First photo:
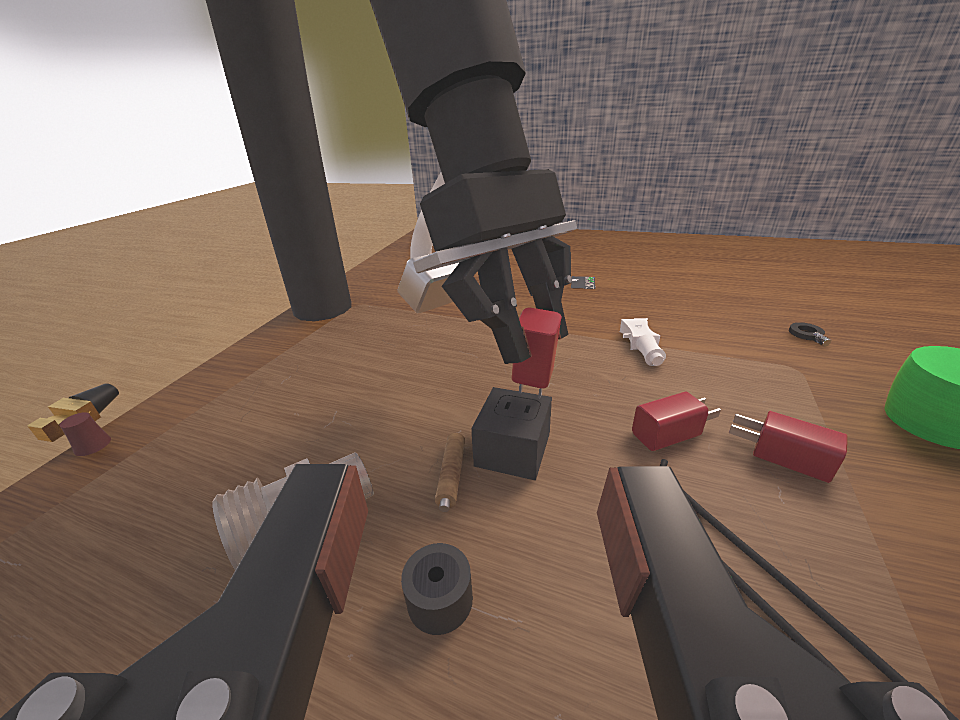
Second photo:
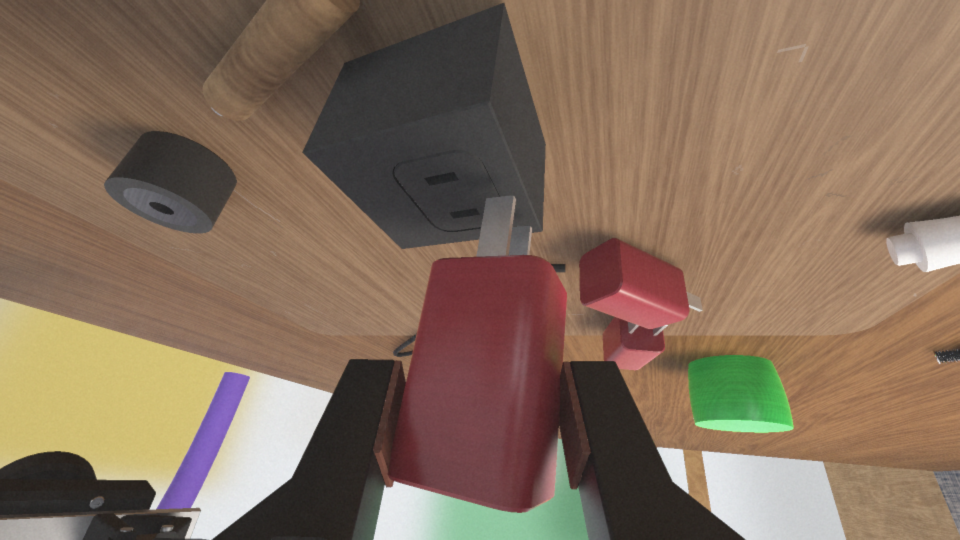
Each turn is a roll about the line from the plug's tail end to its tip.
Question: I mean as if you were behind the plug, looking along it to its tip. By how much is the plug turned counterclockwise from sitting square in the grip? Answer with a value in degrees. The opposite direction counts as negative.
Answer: 23
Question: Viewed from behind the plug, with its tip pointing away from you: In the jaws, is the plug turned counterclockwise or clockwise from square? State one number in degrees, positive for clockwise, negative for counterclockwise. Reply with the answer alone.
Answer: -23
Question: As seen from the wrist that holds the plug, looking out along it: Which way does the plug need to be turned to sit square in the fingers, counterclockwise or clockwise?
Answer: clockwise
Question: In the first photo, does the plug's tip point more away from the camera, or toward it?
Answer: away
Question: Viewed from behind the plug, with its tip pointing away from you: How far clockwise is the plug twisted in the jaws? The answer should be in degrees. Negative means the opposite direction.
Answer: -23
